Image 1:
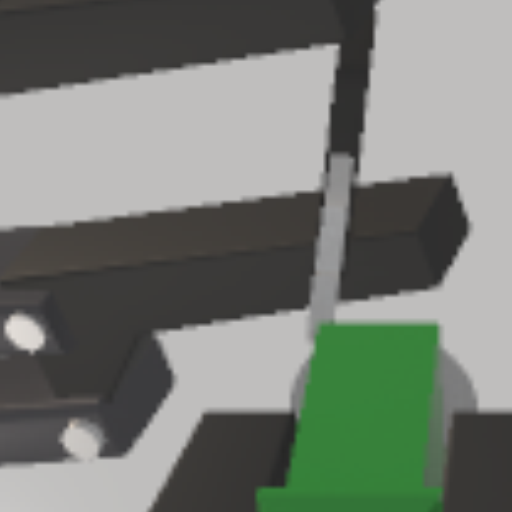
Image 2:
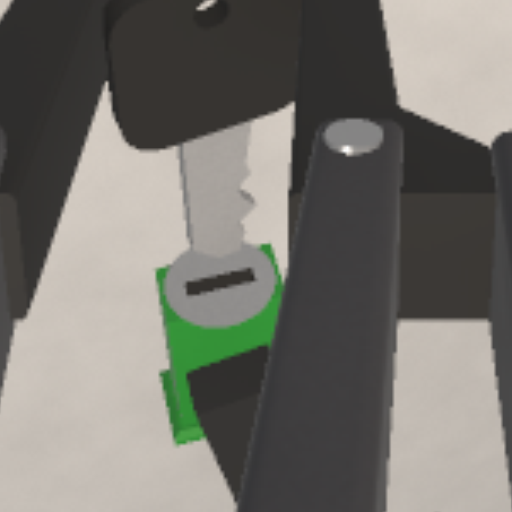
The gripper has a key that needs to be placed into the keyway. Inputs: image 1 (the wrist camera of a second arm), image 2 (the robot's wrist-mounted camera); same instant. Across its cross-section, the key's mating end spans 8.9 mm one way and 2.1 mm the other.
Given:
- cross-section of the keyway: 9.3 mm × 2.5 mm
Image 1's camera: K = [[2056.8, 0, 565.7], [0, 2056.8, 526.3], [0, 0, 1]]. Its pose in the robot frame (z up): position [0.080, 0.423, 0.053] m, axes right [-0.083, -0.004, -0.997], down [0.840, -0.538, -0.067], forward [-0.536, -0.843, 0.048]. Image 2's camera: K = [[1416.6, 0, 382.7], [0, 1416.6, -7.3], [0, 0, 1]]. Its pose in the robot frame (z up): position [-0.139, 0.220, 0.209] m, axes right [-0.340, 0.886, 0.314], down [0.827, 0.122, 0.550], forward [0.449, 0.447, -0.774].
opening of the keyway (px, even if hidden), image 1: (384, 410)
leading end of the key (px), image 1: (321, 317)
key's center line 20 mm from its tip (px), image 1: (336, 208)
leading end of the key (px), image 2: (226, 247)
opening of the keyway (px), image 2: (220, 282)
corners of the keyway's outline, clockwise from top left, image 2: (184, 282), (251, 267), (256, 281), (187, 297)
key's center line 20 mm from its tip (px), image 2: (217, 138)
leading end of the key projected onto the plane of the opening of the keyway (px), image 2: (233, 318)
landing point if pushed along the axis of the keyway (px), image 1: (303, 406)
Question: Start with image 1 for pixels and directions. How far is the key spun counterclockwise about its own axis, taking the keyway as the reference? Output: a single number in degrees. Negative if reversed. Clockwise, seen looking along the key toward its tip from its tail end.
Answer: 9
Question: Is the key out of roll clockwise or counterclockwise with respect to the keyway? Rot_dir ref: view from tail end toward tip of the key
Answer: counterclockwise
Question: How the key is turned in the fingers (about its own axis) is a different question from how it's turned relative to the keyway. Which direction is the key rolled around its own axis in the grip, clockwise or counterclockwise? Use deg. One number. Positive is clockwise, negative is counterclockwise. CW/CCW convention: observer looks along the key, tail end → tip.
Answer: -25
